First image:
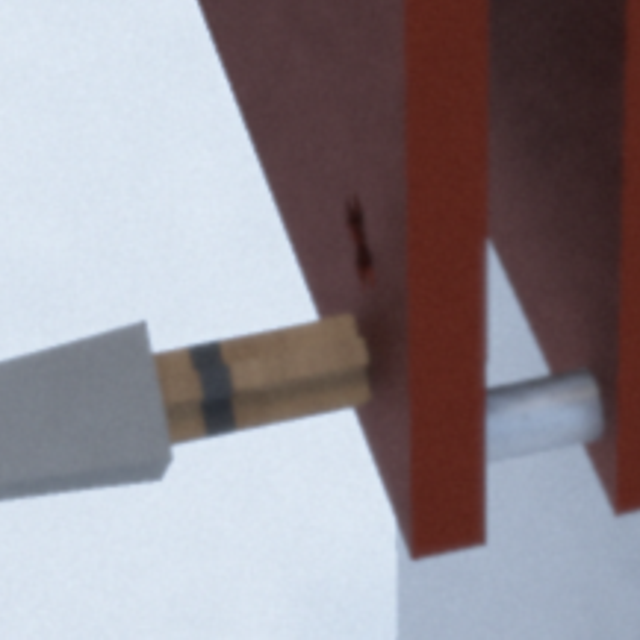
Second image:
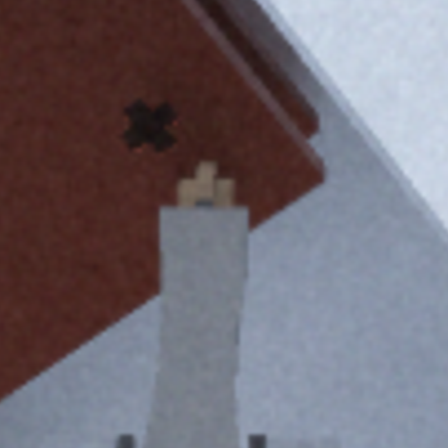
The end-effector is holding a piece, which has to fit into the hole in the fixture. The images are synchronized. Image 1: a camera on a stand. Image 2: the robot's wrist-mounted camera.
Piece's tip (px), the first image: (359, 359)
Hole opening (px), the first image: (359, 241)
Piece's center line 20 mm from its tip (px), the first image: (74, 417)
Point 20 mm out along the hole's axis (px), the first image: (69, 298)
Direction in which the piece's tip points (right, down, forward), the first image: [0.96, -0.14, 0.26]
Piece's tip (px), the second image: (206, 186)
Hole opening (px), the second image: (150, 127)
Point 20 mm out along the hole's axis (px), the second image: (139, 205)
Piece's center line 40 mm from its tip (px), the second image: (197, 375)
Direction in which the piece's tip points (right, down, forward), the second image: [-0.02, -0.45, 0.89]
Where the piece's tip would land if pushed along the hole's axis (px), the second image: (206, 185)
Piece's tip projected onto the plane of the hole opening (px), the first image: (365, 358)
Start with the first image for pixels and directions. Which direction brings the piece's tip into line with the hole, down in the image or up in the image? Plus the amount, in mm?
Up, 8 mm
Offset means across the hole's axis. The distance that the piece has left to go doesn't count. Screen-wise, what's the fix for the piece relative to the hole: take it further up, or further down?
Take it further up on the screen.
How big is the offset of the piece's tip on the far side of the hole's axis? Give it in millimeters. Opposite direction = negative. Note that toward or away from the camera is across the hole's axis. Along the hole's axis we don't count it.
+6
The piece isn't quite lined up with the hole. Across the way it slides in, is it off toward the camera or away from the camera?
away
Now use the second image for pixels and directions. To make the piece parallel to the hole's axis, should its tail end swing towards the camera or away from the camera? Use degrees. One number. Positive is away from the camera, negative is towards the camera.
0
